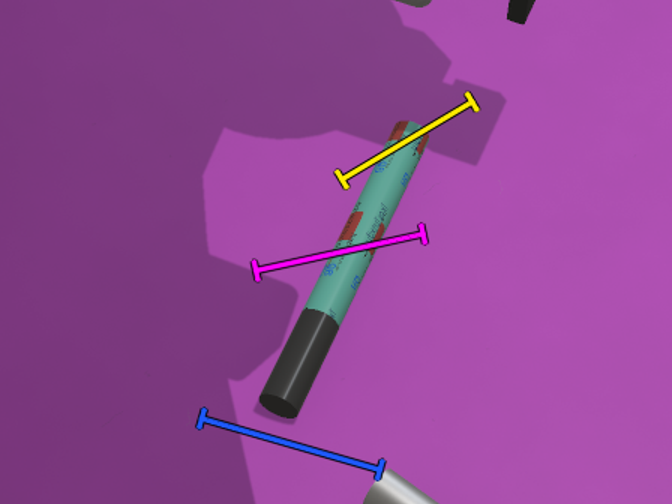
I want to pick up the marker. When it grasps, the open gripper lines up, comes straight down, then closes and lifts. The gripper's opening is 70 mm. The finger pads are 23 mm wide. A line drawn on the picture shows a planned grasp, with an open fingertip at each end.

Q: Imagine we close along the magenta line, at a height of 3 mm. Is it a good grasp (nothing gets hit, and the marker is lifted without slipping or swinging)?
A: Yes.
